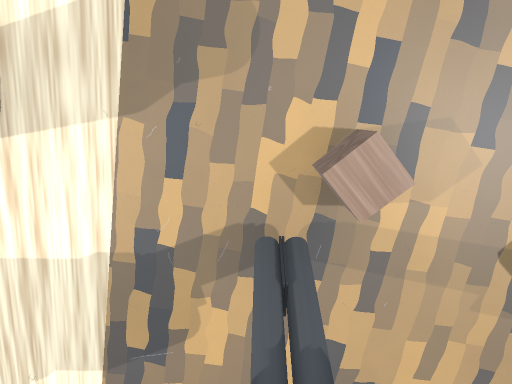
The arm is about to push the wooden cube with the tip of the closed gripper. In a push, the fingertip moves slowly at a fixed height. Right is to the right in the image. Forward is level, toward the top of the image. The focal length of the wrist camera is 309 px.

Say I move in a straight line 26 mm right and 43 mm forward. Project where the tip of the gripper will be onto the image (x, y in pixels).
(339, 165)

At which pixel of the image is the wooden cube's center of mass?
(359, 173)

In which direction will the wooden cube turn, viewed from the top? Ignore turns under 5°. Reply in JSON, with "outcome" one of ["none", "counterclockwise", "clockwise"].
{"outcome": "clockwise"}
